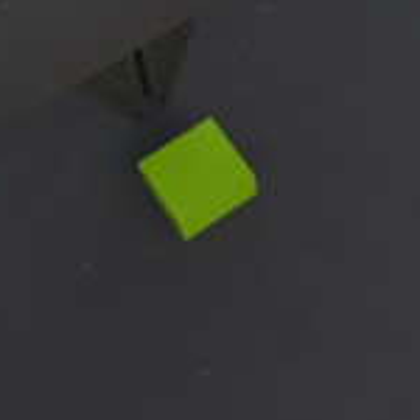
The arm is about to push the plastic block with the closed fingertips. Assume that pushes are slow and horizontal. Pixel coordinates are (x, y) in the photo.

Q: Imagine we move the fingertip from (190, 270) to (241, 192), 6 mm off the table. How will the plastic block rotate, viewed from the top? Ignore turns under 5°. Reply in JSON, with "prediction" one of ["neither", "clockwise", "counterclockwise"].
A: {"prediction": "counterclockwise"}
